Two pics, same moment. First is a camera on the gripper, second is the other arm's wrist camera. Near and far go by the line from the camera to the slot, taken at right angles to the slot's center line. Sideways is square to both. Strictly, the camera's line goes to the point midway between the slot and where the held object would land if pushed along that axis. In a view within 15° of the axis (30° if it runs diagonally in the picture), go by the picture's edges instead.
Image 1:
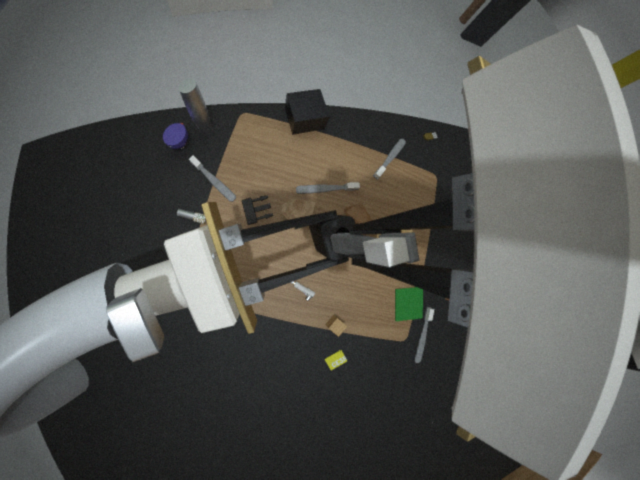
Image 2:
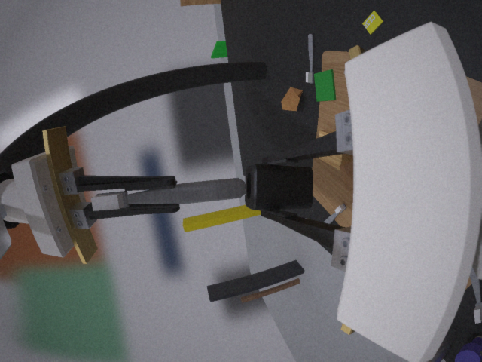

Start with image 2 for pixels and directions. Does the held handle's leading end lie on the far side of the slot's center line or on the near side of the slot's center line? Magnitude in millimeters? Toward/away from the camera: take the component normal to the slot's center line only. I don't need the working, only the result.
near side, 9.7 mm

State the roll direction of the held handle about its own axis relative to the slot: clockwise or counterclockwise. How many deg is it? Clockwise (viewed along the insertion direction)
clockwise, 5°

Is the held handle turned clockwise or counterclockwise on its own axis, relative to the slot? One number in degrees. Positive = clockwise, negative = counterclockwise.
+5

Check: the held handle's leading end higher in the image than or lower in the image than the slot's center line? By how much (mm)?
lower, 1.0 mm

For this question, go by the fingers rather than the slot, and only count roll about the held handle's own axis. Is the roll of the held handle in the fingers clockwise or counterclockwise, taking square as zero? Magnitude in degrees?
counterclockwise, 14°

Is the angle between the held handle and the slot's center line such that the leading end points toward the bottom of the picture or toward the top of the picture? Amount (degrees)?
up, 7°

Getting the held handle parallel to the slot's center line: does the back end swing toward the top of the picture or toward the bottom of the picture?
up
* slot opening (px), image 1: [343, 239]
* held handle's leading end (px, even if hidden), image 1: [334, 243]
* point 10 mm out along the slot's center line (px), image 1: [348, 241]
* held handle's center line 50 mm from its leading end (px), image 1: [358, 244]
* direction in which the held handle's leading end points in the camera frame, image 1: [-0.24, -0.02, 0.97]
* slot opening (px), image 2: [248, 186]
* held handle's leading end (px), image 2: [244, 187]
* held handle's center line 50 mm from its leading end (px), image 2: [171, 194]
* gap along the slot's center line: 5.4 mm
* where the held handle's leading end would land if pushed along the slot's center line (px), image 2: [252, 187]
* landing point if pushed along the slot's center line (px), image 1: [332, 242]

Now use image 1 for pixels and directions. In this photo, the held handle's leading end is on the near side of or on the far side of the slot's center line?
near side
